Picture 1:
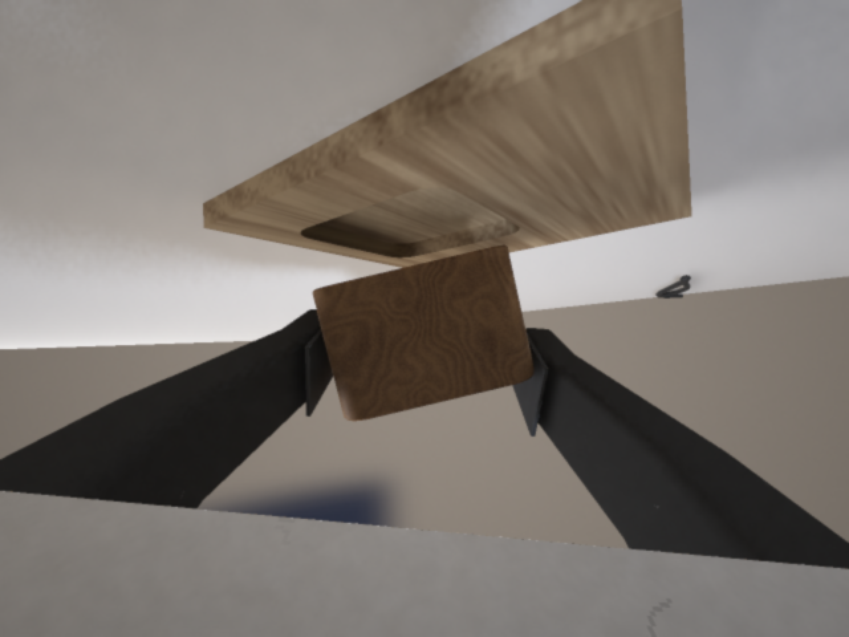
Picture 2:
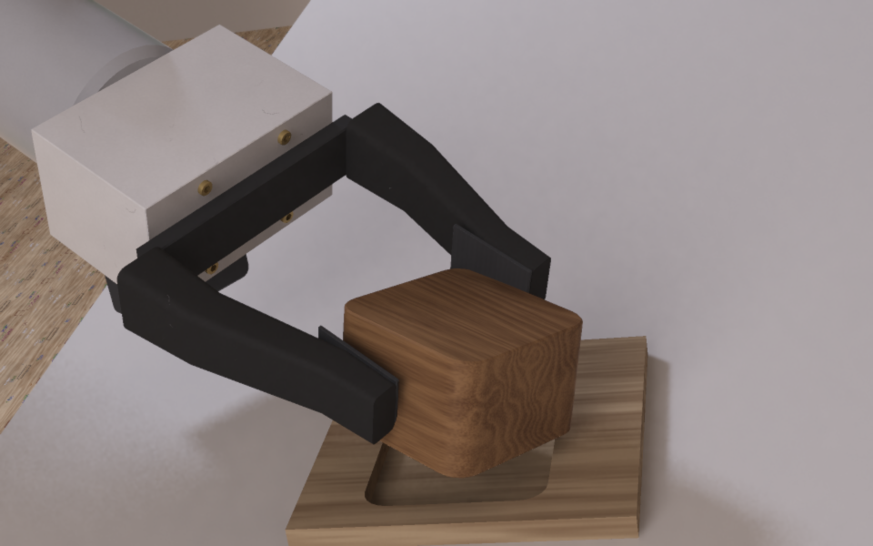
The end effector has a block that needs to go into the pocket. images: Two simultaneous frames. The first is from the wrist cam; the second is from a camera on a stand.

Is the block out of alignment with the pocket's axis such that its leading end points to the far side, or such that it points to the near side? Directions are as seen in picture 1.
near side
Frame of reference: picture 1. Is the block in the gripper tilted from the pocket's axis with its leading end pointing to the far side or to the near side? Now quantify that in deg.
near side, 7.6 degrees
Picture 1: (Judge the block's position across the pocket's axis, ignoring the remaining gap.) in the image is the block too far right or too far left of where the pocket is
too far left
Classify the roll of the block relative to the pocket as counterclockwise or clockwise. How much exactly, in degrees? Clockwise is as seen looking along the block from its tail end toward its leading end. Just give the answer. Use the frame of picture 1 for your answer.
clockwise, 35.4 degrees
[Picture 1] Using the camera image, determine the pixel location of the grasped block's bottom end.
(410, 271)
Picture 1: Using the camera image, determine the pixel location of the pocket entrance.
(414, 232)
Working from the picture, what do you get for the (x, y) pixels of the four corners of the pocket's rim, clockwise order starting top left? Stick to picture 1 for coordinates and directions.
(288, 234), (439, 181), (527, 231), (401, 259)
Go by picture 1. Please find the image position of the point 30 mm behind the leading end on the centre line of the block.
(431, 362)
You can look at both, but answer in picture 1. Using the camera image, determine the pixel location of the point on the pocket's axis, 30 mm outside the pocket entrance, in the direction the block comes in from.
(420, 325)
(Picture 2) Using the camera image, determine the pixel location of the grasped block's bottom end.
(454, 421)
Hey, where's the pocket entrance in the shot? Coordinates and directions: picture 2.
(464, 454)
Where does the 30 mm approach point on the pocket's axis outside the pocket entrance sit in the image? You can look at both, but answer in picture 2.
(450, 366)
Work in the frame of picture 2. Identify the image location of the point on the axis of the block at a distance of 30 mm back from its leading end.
(462, 329)
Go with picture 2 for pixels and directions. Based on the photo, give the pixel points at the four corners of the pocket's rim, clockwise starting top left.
(392, 414), (560, 405), (545, 499), (359, 507)
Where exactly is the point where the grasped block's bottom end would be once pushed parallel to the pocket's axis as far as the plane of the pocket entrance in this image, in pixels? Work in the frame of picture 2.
(460, 457)
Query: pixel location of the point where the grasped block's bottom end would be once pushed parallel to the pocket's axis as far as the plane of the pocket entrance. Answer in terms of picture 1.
(408, 233)
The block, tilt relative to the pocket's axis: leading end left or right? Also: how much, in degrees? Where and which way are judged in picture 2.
left, 12.3 degrees
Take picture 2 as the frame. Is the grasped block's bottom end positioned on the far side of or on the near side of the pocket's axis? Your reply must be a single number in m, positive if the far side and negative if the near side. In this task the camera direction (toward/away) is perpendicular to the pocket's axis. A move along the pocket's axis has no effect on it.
-0.0016
